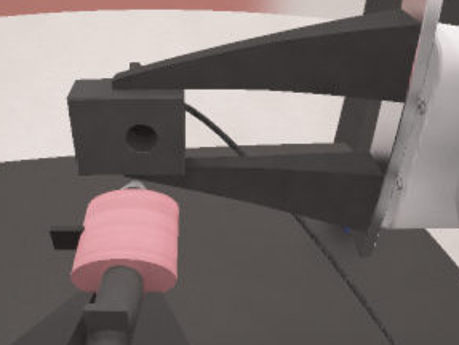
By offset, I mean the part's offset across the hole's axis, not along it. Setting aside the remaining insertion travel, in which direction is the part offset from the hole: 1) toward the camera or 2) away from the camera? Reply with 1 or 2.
2
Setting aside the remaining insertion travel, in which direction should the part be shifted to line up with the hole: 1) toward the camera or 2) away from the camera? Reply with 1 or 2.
1
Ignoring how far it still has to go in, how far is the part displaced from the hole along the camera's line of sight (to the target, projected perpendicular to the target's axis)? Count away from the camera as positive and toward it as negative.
+4 mm
